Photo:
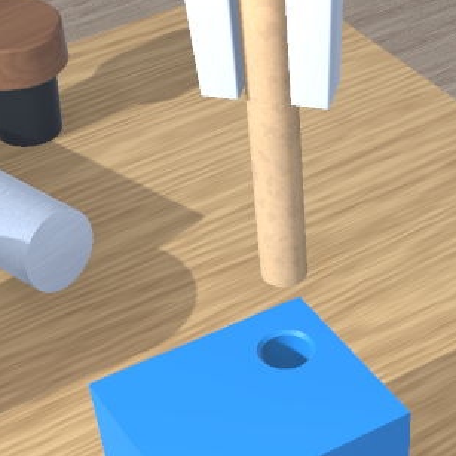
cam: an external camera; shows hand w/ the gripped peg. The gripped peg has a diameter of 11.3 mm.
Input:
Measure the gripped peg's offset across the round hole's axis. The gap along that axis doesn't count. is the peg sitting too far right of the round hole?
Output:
yes
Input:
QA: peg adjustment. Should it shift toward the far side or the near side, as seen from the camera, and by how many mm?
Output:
Near side, 3 mm
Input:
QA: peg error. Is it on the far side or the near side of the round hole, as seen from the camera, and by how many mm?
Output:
Far side, 3 mm
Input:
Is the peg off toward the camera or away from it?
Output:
away
